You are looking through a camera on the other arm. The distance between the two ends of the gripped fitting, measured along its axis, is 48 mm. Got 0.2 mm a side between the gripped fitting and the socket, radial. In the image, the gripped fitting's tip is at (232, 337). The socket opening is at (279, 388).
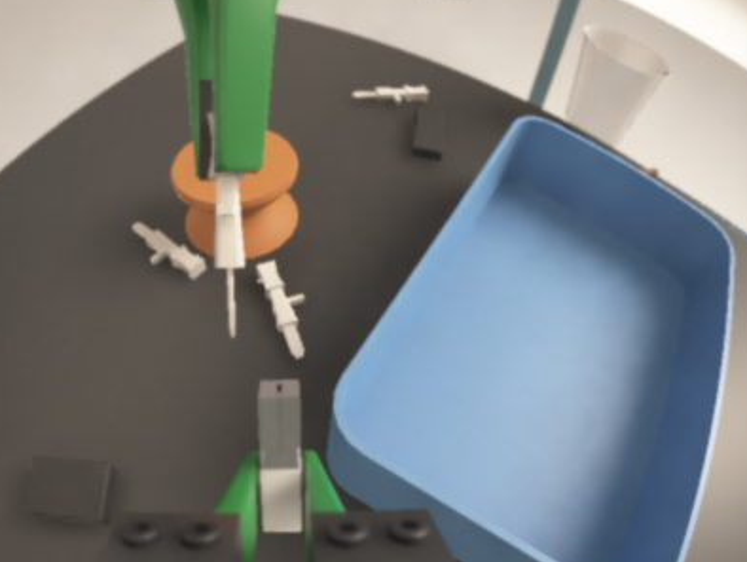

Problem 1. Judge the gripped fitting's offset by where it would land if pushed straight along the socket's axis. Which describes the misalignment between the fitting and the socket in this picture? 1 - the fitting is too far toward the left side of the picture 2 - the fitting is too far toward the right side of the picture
1
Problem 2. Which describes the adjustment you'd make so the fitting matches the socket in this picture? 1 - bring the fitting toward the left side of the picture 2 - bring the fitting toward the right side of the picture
2
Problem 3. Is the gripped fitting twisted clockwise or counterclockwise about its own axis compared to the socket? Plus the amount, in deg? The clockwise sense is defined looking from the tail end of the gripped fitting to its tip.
Hard to tell from this view: probably between 19° clockwise and 20° counterclockwise. A closer look or another angle would help.
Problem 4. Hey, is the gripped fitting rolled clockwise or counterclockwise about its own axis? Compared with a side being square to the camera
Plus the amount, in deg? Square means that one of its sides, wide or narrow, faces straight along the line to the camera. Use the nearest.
Unclear from this view: probably between 10° clockwise and 29° counterclockwise. I'd look again from closer, or from another side.
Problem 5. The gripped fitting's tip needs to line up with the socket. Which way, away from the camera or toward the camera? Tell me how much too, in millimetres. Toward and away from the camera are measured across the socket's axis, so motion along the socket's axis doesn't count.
Toward, 3 mm
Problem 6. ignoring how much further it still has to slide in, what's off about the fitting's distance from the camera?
it's too far
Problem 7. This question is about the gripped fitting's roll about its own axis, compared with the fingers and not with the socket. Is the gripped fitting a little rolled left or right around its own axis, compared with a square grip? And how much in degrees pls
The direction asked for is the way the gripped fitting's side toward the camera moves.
Can't tell exactly from this view: probably between 34° left and 4° right. I'd look again from closer, or from another side.
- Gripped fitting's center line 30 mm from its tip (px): (227, 198)
